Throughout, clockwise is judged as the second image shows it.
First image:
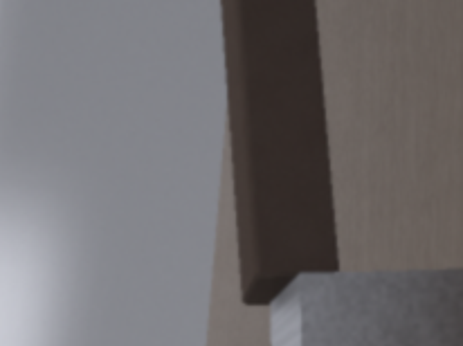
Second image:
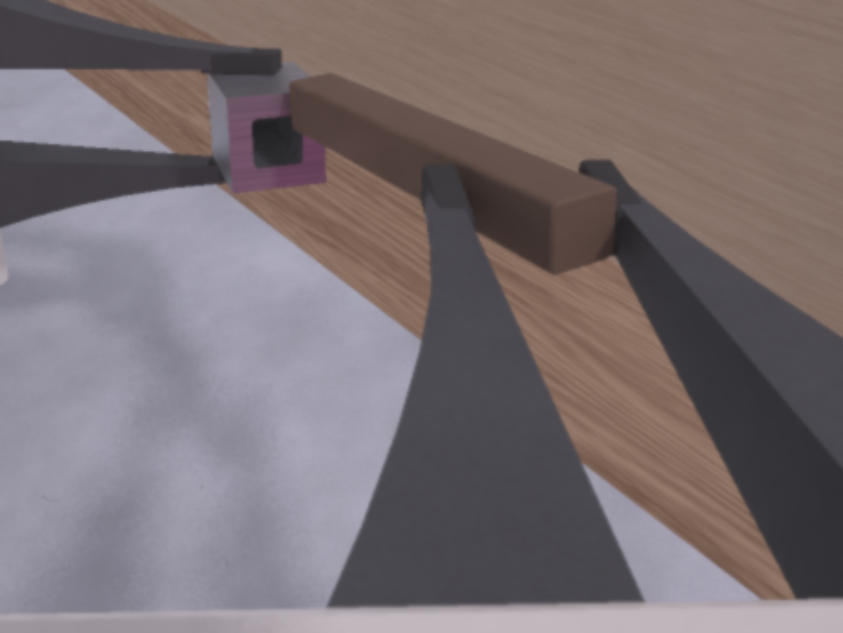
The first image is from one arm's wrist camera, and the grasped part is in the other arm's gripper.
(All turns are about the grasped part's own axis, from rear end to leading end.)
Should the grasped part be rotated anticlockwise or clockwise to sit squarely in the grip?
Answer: Clockwise
